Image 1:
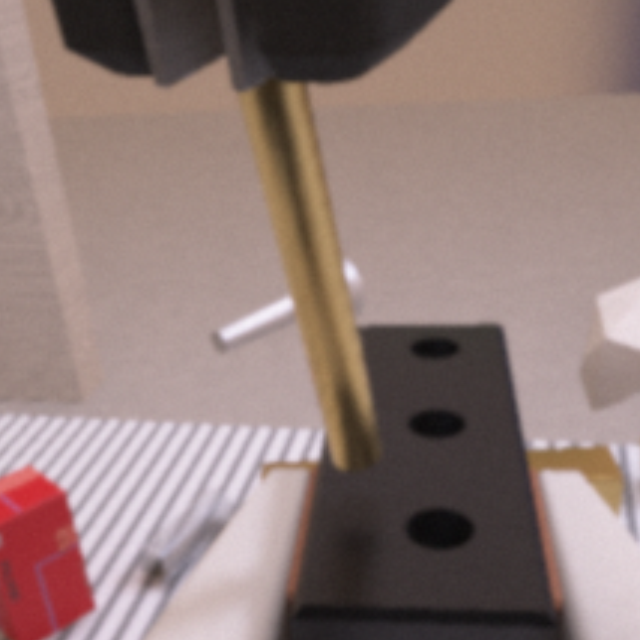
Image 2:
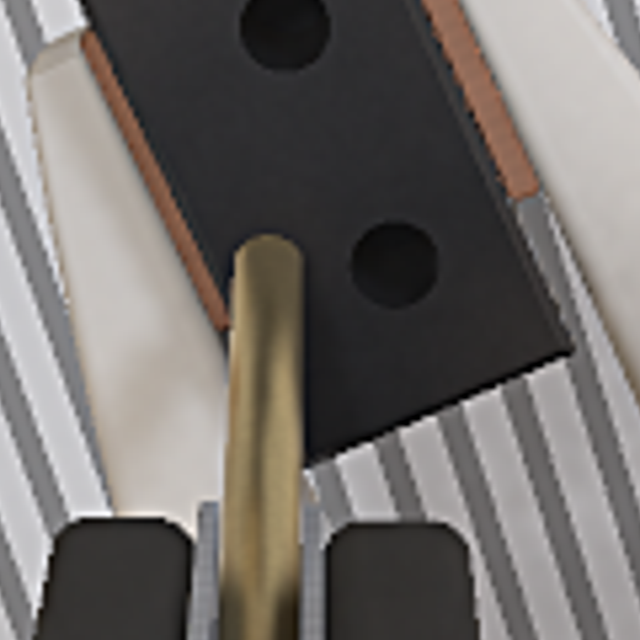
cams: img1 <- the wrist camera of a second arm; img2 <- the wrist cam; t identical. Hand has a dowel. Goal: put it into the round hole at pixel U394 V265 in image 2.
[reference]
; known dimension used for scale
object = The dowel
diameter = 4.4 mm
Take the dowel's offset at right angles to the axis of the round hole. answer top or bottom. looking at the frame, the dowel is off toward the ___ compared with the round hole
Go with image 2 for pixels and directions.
top
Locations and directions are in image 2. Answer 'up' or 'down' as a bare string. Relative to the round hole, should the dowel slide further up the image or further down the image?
down
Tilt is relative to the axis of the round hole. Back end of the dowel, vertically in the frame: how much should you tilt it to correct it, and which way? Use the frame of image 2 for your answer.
15°, up
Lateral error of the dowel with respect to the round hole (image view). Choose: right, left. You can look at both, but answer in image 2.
Left
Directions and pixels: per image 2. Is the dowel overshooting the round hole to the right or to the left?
left
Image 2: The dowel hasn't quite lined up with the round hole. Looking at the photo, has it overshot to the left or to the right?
It has overshot to the left.
